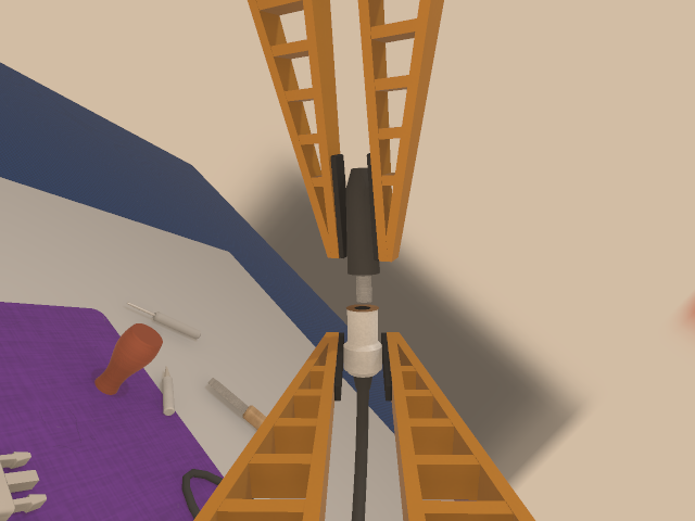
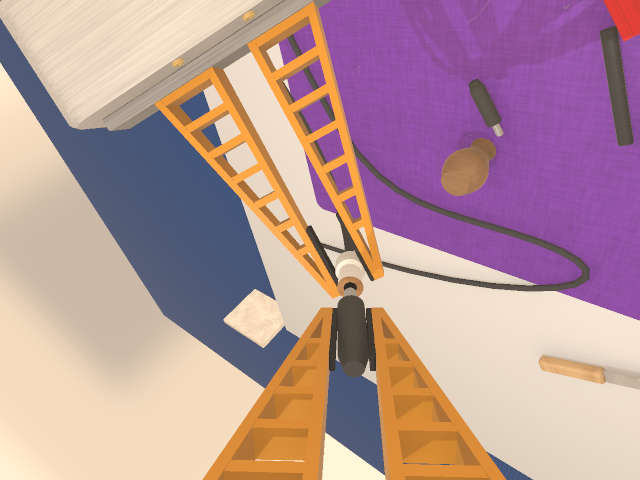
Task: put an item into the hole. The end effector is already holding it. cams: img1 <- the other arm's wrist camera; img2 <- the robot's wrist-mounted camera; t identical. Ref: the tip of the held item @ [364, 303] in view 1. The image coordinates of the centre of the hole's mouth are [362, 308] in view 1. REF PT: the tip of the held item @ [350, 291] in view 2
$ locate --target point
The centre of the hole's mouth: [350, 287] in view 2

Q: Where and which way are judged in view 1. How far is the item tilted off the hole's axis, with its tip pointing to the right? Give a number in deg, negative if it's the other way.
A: 1
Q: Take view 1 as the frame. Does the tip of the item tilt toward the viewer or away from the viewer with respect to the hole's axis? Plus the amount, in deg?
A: 2 degrees toward
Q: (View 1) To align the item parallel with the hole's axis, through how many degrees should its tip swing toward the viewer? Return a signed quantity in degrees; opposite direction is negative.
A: -2
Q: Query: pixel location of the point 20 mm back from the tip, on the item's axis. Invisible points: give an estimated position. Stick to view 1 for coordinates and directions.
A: [363, 248]
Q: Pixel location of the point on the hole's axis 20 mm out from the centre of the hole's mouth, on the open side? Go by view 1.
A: [362, 252]
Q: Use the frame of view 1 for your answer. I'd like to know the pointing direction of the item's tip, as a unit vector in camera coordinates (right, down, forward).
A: [0.02, 0.99, 0.10]
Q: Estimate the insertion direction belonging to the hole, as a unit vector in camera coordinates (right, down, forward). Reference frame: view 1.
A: [0.01, 0.99, 0.14]
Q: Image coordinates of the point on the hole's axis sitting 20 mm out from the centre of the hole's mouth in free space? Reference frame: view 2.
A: [350, 314]
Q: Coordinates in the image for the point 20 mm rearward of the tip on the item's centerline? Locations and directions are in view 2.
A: [351, 319]
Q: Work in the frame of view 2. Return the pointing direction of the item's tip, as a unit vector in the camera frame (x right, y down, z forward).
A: [0.03, -0.46, 0.89]
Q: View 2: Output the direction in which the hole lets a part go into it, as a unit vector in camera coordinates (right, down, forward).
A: [0.06, -0.44, 0.90]
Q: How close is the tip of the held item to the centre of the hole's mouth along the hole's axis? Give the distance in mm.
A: 1 mm
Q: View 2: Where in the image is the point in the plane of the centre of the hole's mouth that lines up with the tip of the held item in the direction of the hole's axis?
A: [350, 290]
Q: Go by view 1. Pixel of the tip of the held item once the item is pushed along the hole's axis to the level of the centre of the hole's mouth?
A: [364, 307]
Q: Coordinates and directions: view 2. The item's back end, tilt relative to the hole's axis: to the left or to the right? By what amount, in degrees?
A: 2 degrees right
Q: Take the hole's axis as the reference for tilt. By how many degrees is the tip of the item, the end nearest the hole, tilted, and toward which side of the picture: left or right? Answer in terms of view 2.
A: 2° to the left
